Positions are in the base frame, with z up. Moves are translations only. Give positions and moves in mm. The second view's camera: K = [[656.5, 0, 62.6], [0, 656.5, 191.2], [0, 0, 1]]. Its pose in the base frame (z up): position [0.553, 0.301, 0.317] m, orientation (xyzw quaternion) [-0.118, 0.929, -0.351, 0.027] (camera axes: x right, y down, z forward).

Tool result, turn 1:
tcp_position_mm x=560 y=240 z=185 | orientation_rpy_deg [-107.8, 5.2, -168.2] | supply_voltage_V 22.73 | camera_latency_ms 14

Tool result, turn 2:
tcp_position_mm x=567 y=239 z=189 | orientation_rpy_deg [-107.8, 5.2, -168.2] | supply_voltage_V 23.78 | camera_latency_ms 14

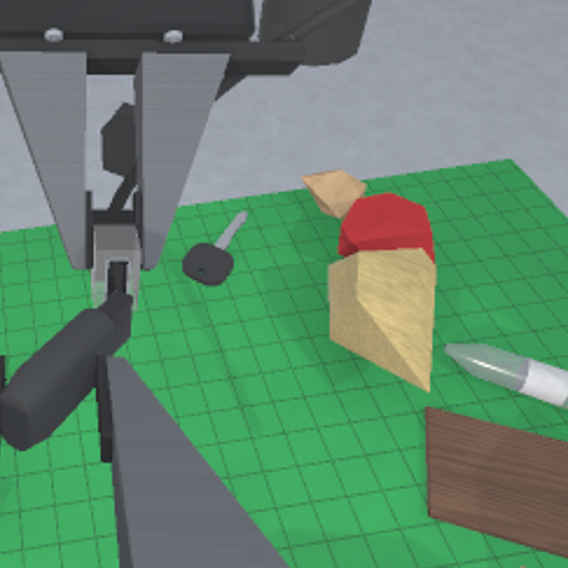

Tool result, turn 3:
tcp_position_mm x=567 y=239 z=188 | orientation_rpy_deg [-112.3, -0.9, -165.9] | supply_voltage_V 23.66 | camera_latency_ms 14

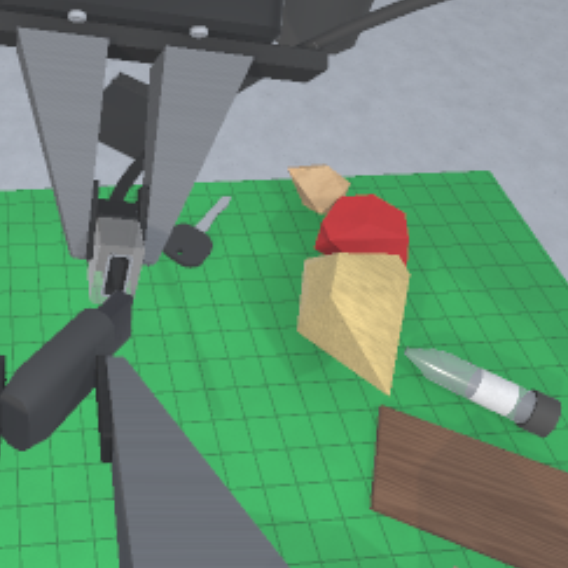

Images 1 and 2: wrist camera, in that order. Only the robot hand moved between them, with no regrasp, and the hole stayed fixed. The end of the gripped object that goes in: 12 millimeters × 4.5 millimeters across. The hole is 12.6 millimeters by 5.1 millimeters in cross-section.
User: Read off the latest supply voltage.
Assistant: 23.66 V
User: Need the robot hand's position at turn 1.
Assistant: x=560 y=240 z=185
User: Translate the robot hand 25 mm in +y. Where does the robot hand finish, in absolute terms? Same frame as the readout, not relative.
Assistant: x=567 y=264 z=188
